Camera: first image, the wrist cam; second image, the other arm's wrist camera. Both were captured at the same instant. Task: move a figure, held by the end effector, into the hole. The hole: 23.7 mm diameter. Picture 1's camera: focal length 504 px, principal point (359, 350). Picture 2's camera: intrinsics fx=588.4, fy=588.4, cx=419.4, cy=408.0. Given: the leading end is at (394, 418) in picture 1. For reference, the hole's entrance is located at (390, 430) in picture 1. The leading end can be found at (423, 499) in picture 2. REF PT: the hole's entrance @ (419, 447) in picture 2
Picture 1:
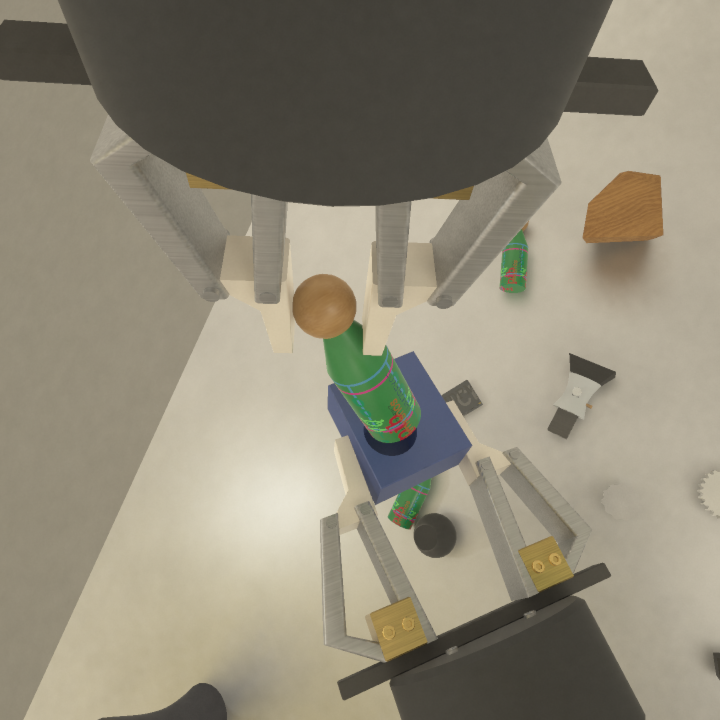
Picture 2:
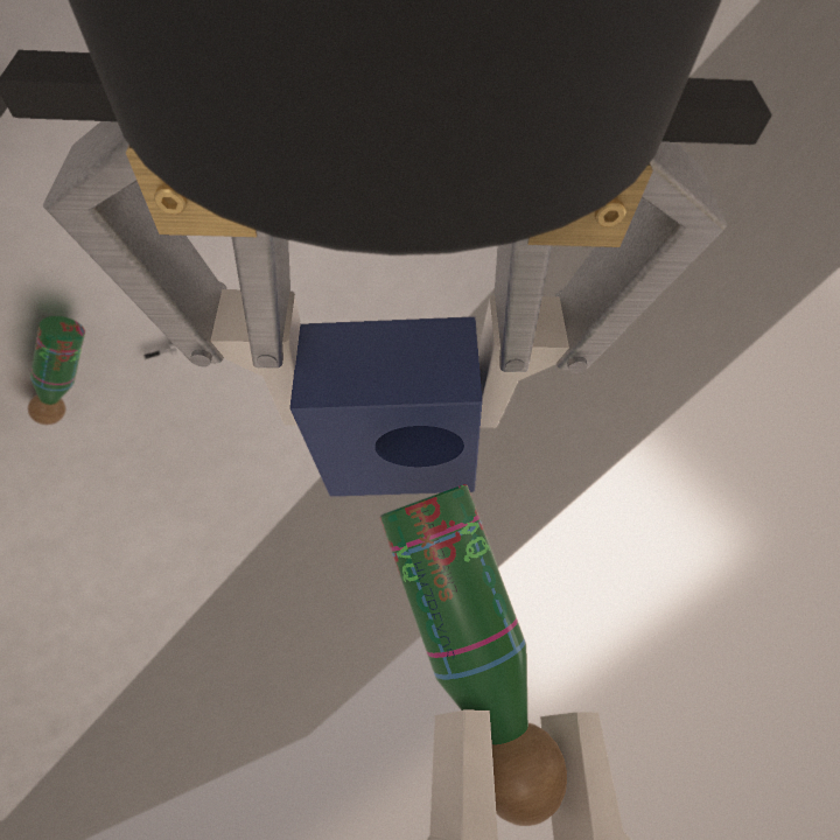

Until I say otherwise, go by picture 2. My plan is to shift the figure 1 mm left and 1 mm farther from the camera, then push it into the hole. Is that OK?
No. Swing the figure's rear end 19° left and 22° closer to the camera, pivoting on its leading end. Then make that move, and slide it straight in.
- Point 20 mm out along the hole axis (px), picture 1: (396, 411)
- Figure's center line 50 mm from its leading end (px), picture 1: (345, 340)
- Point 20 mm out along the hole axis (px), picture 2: (420, 519)
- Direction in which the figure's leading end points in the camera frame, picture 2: [-0.34, -0.93, 0.15]
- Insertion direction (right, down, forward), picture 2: [-0.02, -0.86, 0.52]
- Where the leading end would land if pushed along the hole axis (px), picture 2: (422, 445)
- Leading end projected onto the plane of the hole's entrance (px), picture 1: (390, 432)

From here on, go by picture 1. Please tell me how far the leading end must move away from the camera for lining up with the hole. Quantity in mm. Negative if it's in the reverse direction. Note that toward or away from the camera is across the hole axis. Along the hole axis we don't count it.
1

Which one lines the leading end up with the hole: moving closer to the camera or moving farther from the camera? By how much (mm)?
Farther, 1 mm
